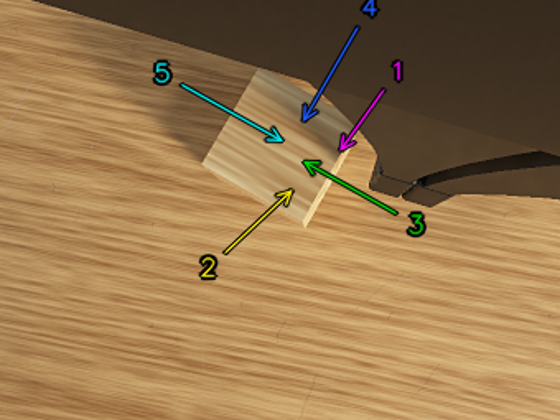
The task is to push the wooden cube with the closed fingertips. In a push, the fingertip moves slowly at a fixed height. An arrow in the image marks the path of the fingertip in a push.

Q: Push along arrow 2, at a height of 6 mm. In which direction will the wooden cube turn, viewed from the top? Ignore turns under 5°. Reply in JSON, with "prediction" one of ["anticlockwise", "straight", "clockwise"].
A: {"prediction": "anticlockwise"}
